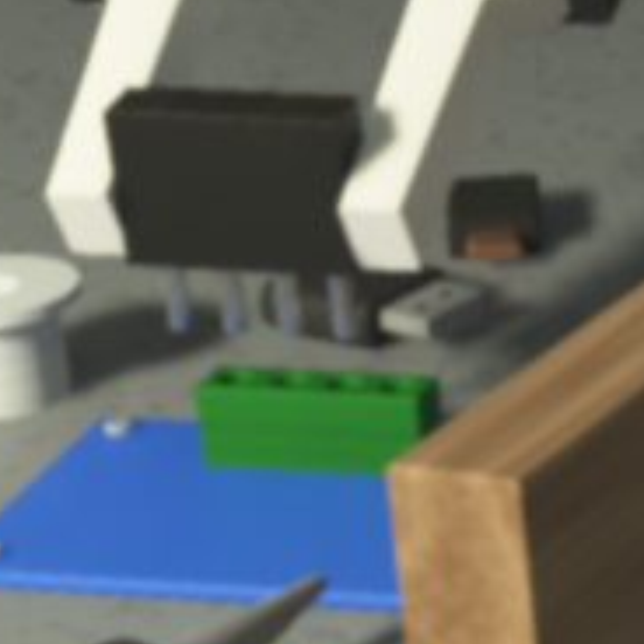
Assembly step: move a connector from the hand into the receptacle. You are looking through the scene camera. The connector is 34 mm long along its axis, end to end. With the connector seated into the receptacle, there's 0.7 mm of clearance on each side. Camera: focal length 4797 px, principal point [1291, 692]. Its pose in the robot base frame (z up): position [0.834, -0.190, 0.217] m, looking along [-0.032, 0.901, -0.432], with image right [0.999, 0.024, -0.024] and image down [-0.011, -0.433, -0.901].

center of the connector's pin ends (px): [264, 330]
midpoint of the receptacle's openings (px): [315, 381]
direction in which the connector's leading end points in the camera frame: [0.03, 0.86, 0.51]
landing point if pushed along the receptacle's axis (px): [273, 402]
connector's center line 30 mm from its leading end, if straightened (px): [238, 122]
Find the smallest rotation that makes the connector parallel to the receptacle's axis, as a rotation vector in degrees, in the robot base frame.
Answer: [-5, 0, 0]
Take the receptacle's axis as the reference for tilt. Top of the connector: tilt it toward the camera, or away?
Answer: Away
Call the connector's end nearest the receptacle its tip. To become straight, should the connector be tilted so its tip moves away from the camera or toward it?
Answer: It should be tilted so its tip moves toward the camera.
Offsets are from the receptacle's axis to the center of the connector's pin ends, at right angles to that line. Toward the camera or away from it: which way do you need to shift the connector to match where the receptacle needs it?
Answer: Away
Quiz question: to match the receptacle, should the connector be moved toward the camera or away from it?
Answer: Away from it
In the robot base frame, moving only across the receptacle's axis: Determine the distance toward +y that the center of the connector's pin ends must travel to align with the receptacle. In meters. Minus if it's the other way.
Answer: 0.0079
